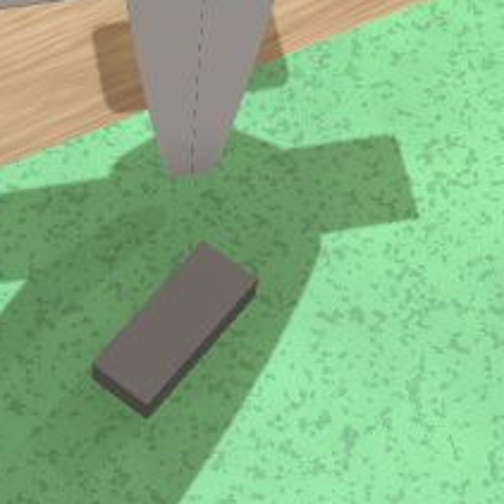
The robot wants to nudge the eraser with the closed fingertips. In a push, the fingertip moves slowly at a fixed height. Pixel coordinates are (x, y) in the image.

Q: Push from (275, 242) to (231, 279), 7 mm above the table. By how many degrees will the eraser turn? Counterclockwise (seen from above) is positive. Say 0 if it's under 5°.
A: 0
